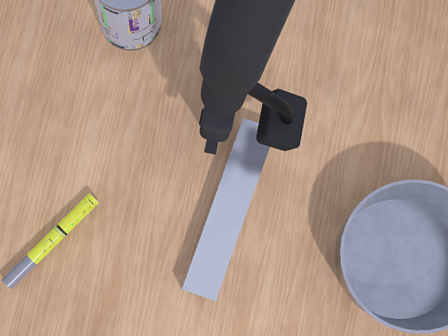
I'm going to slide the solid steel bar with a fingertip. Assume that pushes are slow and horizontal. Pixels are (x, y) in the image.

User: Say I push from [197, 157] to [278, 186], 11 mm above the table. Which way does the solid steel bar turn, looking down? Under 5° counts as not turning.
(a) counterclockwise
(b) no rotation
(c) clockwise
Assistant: c
